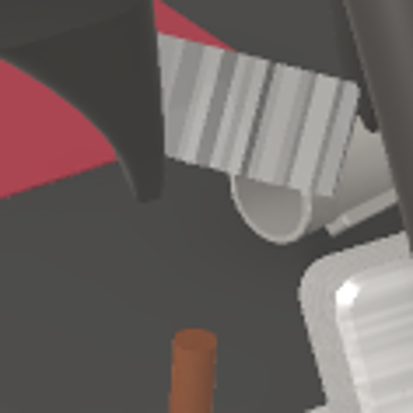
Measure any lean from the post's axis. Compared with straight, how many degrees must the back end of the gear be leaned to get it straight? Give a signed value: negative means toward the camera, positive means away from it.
-28.2°
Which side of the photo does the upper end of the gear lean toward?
The right.
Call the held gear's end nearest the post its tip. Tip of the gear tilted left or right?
Left
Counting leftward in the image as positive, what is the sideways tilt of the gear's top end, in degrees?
-10.6°
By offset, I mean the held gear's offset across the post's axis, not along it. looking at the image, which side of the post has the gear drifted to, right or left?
right
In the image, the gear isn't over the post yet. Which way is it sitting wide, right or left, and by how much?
Right, 3.3 mm
